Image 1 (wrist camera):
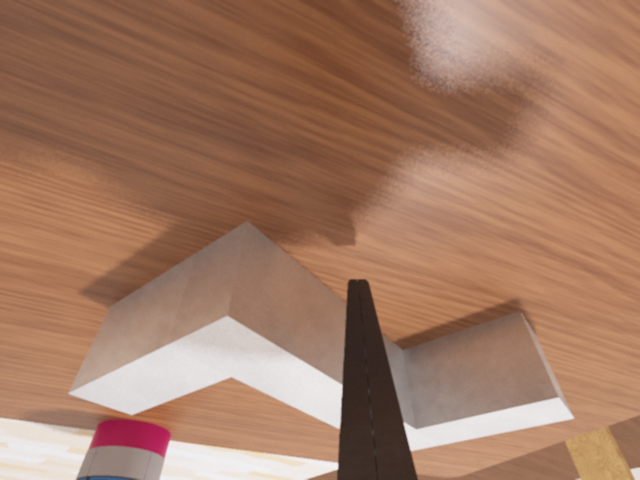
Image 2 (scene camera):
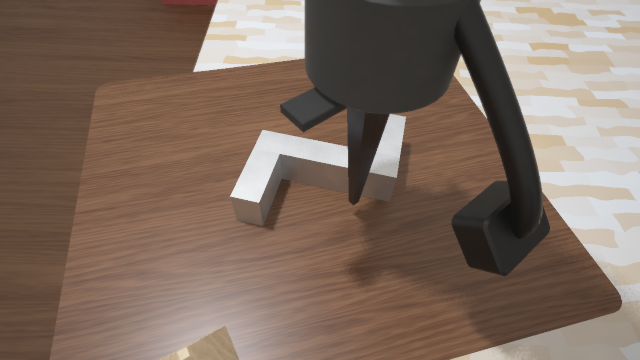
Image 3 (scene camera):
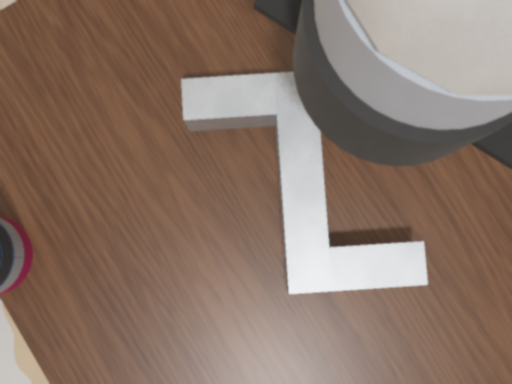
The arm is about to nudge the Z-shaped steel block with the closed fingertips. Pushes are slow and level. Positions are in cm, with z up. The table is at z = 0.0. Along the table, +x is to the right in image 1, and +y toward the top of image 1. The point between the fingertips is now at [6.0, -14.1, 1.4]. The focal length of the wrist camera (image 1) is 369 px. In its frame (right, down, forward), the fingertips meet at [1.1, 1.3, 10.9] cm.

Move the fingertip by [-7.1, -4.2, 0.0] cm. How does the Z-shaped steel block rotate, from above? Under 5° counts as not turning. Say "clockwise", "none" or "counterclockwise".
counterclockwise
